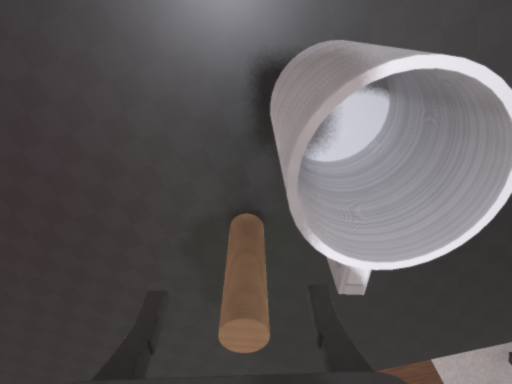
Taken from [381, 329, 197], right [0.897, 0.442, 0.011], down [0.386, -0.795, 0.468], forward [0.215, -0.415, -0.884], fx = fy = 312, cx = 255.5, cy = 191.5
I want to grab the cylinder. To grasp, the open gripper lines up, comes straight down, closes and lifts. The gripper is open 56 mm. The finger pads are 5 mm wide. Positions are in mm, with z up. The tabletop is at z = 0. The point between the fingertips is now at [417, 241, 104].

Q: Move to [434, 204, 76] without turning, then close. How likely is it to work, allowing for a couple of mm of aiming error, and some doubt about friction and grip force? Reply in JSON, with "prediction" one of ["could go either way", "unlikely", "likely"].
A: {"prediction": "likely"}
